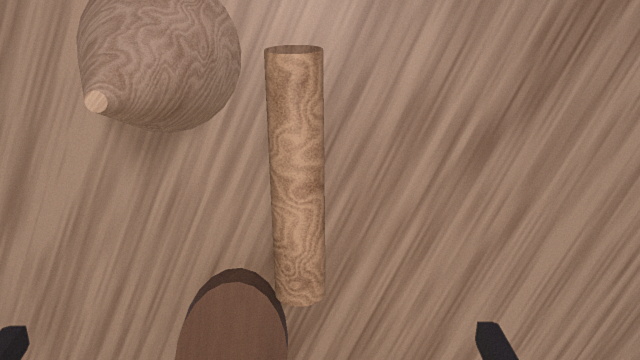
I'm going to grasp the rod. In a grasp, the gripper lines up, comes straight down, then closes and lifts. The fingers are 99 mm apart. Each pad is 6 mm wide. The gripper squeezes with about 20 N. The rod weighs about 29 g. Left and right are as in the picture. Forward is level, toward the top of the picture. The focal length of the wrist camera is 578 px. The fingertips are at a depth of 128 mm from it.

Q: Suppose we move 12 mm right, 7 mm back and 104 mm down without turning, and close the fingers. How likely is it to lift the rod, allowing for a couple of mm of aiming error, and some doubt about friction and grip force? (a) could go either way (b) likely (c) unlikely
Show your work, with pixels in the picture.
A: Open fingertips: (177, 185) and (429, 185)
Their height above the table: 33 mm
Way in: clear.
Between the pads: nothing. They close 9 mm short of it.
Answer: c
